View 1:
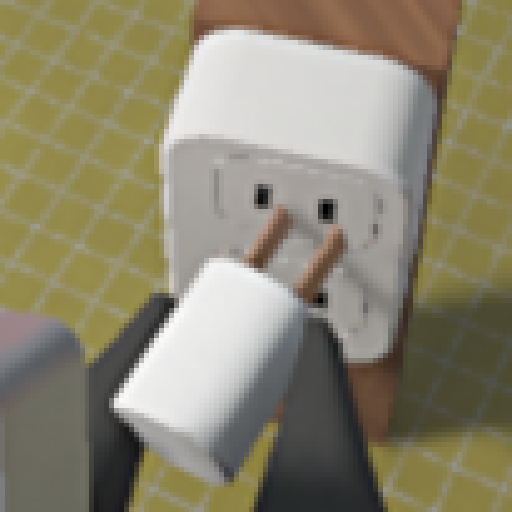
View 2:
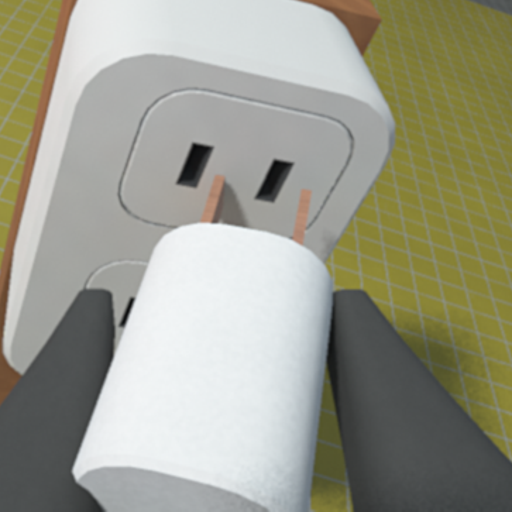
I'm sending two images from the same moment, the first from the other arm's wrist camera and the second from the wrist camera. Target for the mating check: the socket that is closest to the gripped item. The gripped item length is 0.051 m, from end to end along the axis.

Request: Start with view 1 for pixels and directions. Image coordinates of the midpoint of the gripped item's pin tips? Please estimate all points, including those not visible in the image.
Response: (314, 223)
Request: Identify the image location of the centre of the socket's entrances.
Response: (295, 203)
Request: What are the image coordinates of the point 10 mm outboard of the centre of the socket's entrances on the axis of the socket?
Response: (283, 247)
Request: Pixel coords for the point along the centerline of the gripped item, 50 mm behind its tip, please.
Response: (173, 443)
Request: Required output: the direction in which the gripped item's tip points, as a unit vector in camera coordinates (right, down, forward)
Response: [0.52, -0.73, 0.45]
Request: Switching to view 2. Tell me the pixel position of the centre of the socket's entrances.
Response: (234, 173)
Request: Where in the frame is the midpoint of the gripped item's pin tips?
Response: (261, 196)
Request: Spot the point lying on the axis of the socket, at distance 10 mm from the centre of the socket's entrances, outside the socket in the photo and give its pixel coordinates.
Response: (245, 219)
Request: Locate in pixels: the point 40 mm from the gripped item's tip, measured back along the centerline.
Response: (204, 435)
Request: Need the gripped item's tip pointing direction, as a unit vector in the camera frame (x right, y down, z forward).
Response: [0.26, -0.64, 0.72]
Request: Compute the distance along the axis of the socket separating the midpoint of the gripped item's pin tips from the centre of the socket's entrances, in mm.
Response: 2.4 mm
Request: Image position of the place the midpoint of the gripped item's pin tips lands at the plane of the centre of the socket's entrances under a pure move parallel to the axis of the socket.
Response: (258, 186)
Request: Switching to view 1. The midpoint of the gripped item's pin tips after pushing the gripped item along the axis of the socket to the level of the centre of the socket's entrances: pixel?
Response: (317, 212)
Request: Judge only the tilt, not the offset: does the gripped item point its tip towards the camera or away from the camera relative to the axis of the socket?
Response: Towards
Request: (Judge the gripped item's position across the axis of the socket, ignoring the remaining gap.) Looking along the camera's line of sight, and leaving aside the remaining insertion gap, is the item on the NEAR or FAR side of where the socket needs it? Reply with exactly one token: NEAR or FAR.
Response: FAR
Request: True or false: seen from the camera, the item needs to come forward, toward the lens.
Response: True
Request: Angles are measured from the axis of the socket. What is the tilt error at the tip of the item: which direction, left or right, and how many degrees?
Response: Right, 16°
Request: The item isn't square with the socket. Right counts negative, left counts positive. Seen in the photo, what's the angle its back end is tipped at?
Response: 16°
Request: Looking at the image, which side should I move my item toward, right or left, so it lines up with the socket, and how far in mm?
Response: Left, 4.6 mm
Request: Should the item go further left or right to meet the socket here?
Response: left
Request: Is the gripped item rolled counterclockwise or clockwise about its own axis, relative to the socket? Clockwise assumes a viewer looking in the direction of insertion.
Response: Counterclockwise
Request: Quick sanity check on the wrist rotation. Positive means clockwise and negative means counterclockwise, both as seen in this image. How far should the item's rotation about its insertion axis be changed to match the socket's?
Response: 17°
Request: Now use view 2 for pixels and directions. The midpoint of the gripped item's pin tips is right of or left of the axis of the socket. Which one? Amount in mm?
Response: Right, 3.1 mm
